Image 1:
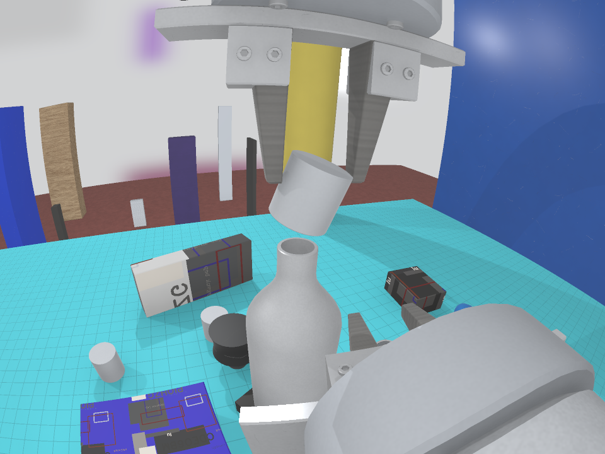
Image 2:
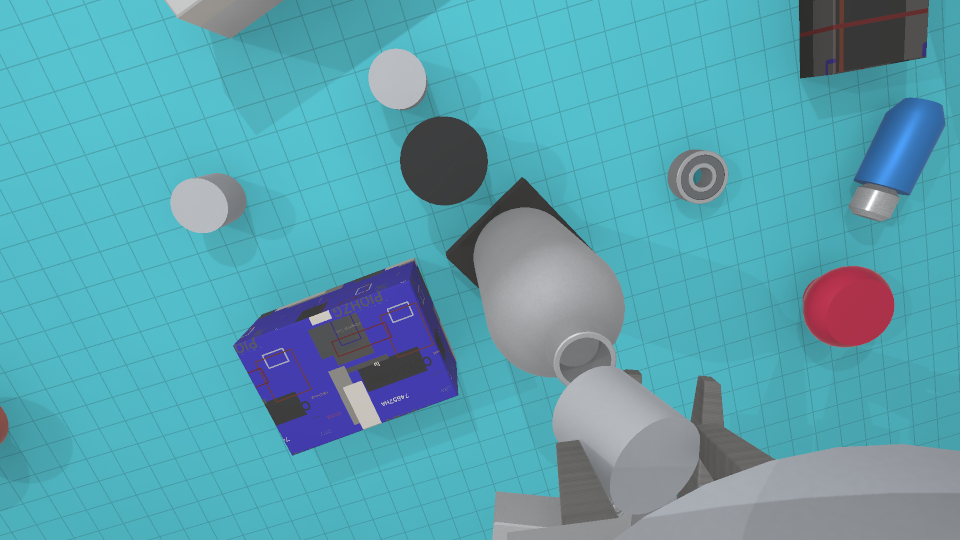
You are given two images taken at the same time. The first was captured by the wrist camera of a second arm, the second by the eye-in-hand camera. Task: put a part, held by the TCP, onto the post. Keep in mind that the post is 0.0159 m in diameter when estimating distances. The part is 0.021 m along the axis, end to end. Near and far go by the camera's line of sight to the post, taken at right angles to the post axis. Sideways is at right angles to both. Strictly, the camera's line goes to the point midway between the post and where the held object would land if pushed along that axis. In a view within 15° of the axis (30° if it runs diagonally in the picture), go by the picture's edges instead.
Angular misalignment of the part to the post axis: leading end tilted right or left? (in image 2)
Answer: Left
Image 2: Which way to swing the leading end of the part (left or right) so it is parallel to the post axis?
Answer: Right
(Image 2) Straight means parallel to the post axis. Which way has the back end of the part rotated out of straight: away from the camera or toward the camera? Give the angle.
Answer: Away from the camera, 13°
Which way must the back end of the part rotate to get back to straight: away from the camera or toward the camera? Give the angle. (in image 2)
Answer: Toward the camera, 13°
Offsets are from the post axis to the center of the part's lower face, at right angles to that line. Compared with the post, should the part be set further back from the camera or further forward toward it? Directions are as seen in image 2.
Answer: Further forward
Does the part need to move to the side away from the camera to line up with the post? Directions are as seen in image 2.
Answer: No
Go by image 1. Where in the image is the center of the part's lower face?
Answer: (297, 218)
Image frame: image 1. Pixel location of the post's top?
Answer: (297, 246)
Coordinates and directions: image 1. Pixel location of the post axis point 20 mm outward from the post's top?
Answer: (300, 196)
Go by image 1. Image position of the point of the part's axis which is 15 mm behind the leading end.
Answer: (315, 180)
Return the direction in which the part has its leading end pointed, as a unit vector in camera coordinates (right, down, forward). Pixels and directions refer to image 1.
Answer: [-0.39, 0.83, 0.39]
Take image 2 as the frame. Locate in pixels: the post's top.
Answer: (585, 362)
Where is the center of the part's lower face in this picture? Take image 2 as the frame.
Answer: (593, 408)
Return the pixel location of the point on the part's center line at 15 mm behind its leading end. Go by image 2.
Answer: (636, 447)
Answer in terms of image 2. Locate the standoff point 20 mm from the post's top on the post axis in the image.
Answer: (609, 402)
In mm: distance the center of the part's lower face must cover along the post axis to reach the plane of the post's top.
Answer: 13.4 mm
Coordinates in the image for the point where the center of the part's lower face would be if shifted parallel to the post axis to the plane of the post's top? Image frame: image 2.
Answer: (579, 381)
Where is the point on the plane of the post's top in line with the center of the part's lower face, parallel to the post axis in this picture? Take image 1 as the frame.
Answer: (296, 252)
